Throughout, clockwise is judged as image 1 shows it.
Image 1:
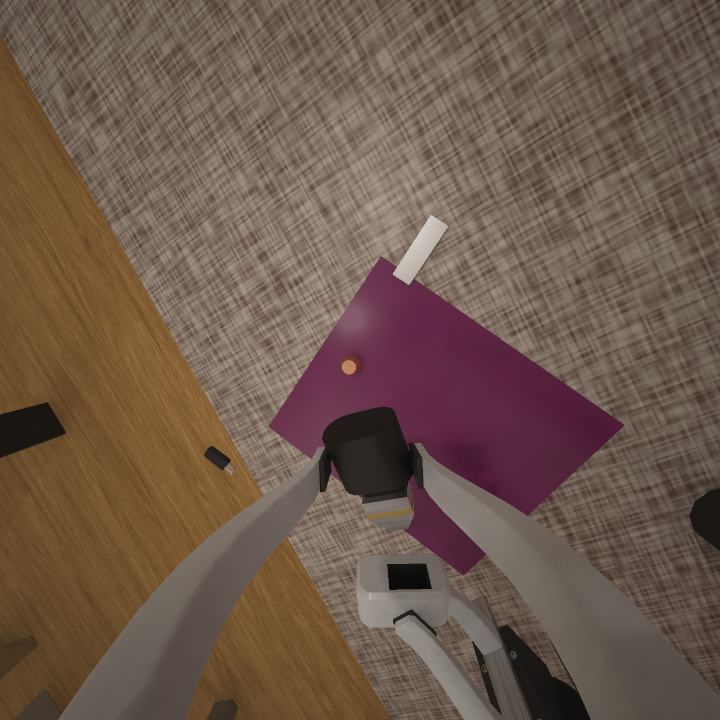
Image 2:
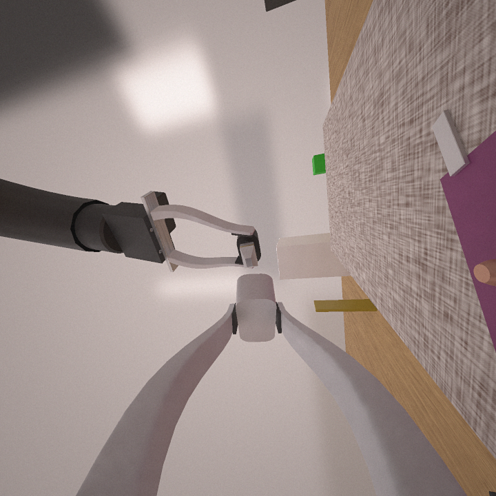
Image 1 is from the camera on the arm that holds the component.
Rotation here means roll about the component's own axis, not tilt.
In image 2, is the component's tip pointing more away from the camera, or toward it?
toward

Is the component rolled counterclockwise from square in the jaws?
no
